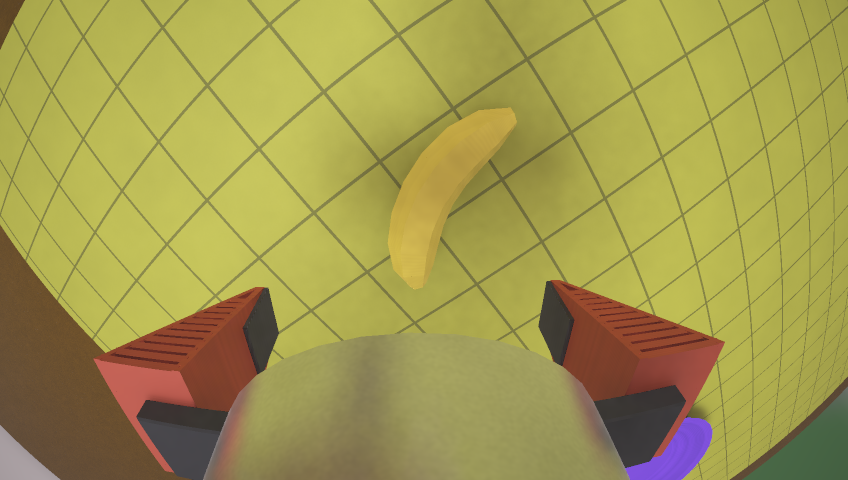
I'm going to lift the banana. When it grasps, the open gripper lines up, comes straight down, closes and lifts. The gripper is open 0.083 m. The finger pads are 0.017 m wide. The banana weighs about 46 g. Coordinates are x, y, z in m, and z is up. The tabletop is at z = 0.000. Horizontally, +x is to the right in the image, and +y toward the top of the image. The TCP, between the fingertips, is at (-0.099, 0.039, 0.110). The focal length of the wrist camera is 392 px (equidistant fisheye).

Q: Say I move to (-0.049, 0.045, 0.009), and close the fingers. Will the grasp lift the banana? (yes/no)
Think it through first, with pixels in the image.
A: Open fingertips: (421, 188) and (568, 188)
Their height above the table: 0.009 m
Way in: a finger hits the banana at (420, 196).
Answer: no

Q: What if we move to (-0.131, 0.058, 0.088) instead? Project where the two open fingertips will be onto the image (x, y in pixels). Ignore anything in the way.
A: (202, 228) and (437, 222)

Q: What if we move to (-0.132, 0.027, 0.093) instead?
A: (213, 309) and (432, 309)

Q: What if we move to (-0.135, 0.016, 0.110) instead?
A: (199, 361) and (428, 367)

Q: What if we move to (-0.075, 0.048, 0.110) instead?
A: (347, 285) and (615, 275)
